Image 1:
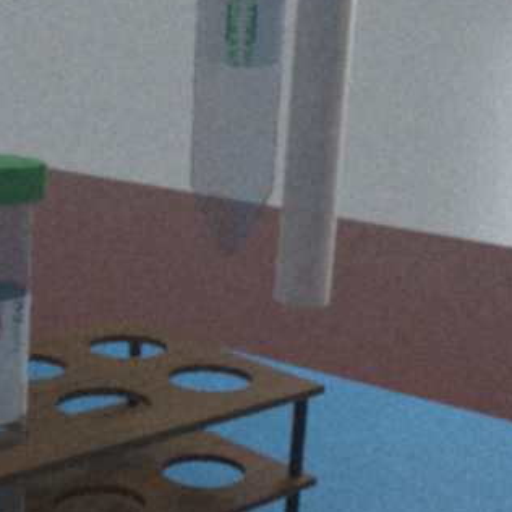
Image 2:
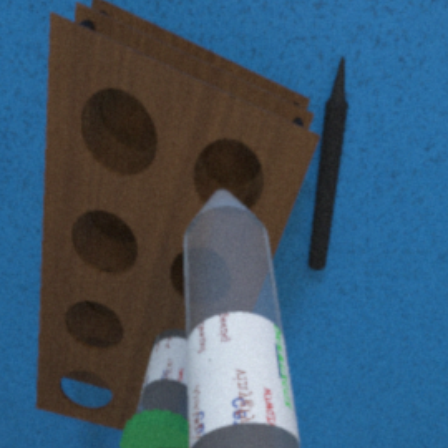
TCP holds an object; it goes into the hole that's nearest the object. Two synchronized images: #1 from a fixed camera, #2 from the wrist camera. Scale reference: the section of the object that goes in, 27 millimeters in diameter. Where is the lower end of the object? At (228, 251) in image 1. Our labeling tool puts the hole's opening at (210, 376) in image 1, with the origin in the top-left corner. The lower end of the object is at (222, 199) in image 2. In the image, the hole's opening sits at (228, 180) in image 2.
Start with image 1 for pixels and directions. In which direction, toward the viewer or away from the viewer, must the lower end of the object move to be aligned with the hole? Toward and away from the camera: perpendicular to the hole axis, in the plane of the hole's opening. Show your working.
Image 1: tip at (228, 251), hole at (210, 376)
Image 2: tip at (222, 199), hole at (228, 180)
Let g be the gap along the axis, d the offset away from image 1's camera, and s the offset to the right in image 1
s ≈ 3.2 mm
In image 1 it looks 42.1 mm out along the axis: 0.95 g + 0.31 d = 42.1
In image 2 it looks 6.0 mm out along the axis: 0.3 g - 0.76 d - 0.57 s = 6.0
Solving: g = 42.2 mm, d = 6.4 mm
Final answer: toward
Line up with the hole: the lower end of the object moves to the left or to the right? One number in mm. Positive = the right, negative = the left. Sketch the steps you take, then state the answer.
Tip at (228, 251), hole at (210, 376)
Gap along the axis ≈ 42.3 mm
Pushed straight in, it lands at (220, 371)
Its miss has a component of 9.5 px to the right
Scale that way ≈ 2.95 px/mm
Offset = 9.5 / 2.95 = 3.2 mm
Final answer: -3.2
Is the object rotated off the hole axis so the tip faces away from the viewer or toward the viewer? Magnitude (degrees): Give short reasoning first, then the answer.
If it were straight, the object would be seen about 79° from end-on
It's seen about 64° from end-on
Its tail end leans 79 - 64 = 15° toward the viewer, so its tip points away from the viewer
Final answer: 15° away
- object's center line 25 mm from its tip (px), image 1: (232, 182)
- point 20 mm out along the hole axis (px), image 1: (214, 319)
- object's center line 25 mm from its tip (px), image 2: (226, 248)
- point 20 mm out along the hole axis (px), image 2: (226, 198)
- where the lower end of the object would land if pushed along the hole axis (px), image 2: (228, 160)
